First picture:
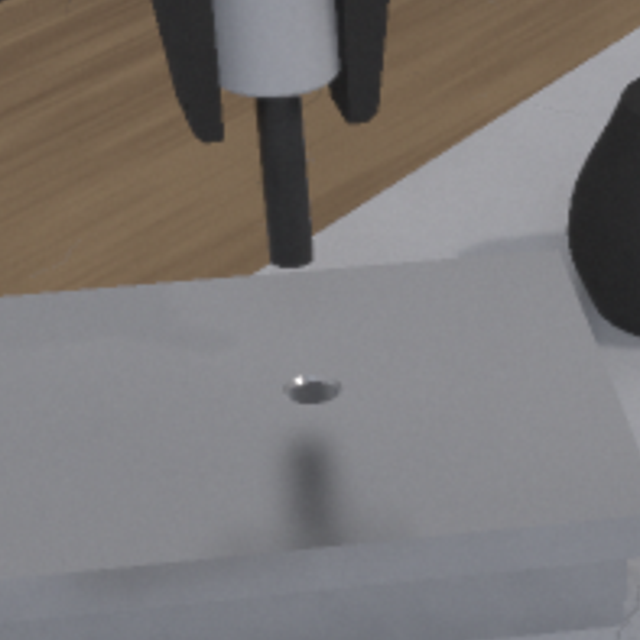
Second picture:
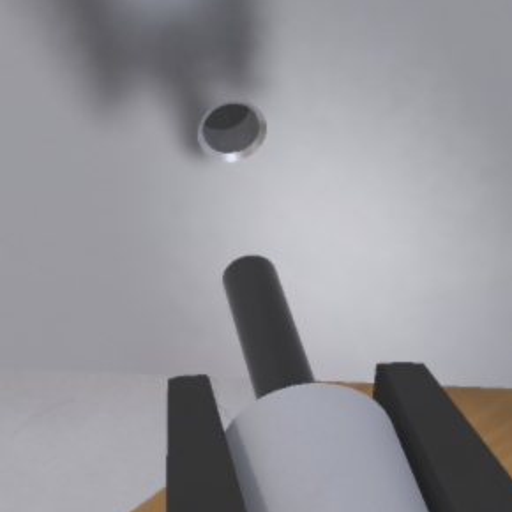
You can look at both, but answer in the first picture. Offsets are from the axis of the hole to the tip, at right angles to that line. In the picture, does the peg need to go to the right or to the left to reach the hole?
It needs to go to the right.

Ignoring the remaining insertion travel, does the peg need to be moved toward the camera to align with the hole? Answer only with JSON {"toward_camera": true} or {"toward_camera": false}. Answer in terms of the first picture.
{"toward_camera": true}

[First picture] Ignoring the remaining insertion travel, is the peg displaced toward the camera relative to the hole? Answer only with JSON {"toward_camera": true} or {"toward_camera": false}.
{"toward_camera": false}

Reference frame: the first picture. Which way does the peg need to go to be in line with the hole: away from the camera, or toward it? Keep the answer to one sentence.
It needs to go toward the camera.
